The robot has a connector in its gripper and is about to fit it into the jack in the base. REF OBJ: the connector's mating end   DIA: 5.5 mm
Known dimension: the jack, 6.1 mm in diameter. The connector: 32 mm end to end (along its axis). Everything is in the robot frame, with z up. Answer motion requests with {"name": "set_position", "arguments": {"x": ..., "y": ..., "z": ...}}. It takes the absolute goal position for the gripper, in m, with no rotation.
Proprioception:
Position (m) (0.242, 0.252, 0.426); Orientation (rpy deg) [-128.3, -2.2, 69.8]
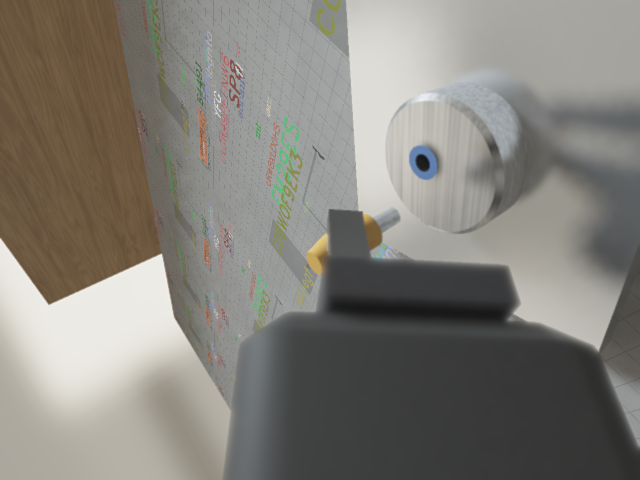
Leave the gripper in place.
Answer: {"name": "set_position", "arguments": {"x": 0.242, "y": 0.252, "z": 0.426}}
